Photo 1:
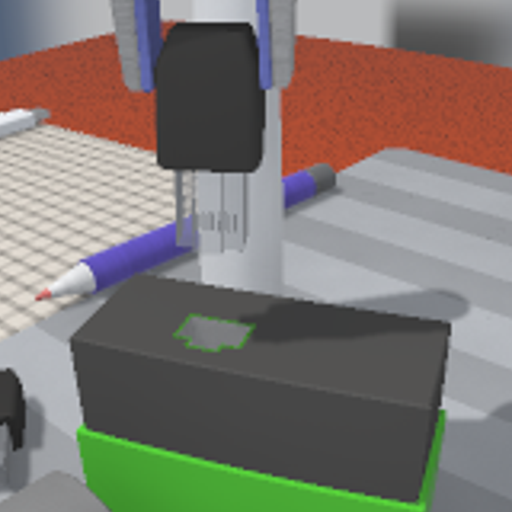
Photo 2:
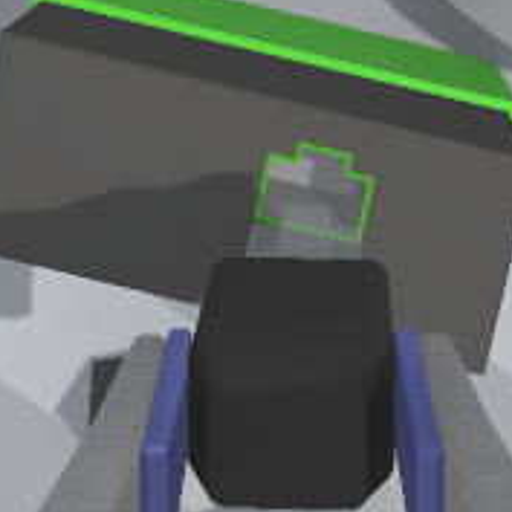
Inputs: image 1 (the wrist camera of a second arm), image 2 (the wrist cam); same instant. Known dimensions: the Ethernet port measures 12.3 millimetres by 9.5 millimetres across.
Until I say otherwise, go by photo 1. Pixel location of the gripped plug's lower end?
[213, 241]
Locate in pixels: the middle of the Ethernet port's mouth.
[214, 331]
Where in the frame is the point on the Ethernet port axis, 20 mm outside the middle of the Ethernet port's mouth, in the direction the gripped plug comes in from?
[209, 235]
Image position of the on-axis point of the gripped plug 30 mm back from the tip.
[211, 73]
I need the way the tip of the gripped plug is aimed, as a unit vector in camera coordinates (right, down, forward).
[-0.01, 0.91, 0.41]
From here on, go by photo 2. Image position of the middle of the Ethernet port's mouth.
[314, 198]
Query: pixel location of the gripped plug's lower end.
[306, 254]
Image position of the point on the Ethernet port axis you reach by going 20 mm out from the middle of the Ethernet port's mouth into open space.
[312, 261]
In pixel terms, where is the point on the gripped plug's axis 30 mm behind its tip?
[291, 400]
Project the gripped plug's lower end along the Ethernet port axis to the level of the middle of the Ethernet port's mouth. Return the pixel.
[308, 194]
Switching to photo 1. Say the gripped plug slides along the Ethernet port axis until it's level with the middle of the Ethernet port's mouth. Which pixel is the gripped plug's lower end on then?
[217, 332]
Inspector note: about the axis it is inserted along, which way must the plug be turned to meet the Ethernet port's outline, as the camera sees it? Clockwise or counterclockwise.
clockwise
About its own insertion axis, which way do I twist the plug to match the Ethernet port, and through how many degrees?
Clockwise, through 13 degrees.
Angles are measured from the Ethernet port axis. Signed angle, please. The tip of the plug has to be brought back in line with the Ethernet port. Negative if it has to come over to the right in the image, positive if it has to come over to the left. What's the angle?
-2°
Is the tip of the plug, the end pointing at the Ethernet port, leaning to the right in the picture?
No
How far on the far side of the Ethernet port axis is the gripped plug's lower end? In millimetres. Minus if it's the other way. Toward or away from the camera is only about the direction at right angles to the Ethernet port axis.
-0.5
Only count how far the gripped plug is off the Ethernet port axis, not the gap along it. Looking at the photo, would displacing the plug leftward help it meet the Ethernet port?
Yes
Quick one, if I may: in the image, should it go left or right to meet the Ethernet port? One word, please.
left
